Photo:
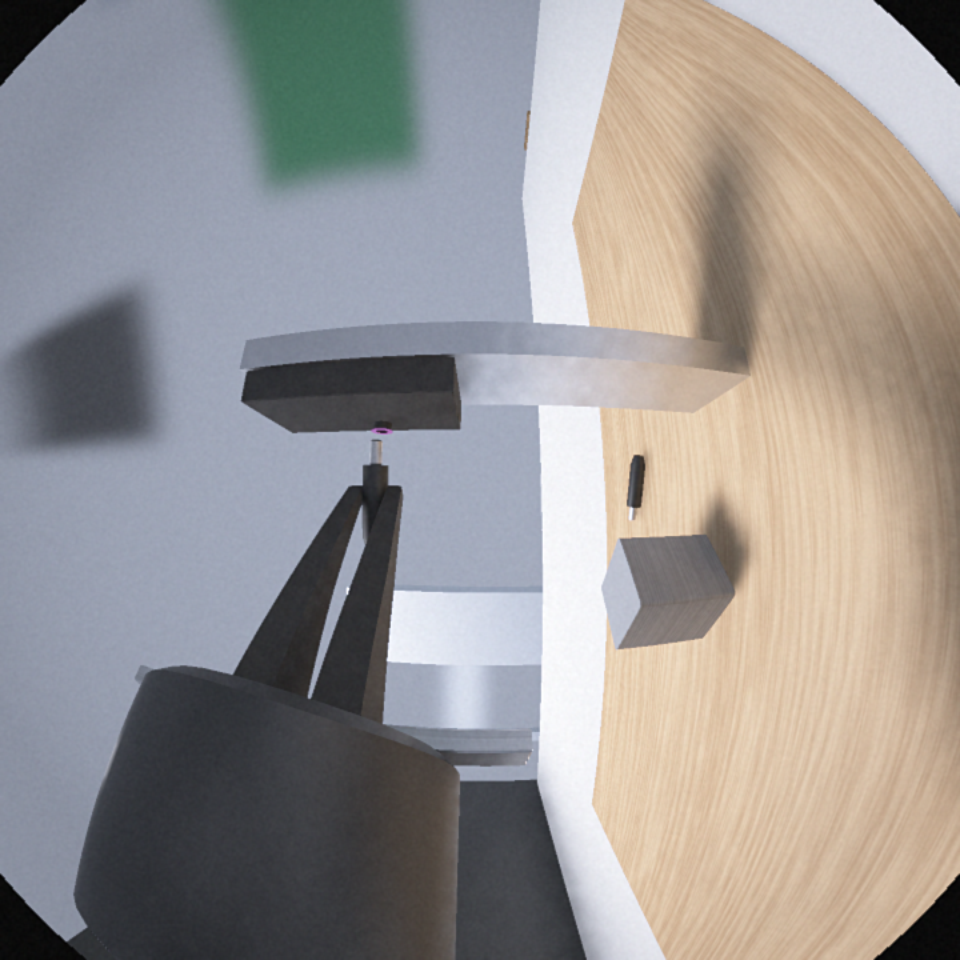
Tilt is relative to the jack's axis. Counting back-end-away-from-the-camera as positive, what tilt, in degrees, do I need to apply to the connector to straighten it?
-7 degrees
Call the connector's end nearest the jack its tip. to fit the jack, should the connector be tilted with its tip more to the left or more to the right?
right
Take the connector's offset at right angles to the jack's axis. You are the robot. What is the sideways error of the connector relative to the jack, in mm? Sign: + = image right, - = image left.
-2.4 mm
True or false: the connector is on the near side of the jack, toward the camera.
True
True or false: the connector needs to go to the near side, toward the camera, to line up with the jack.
False
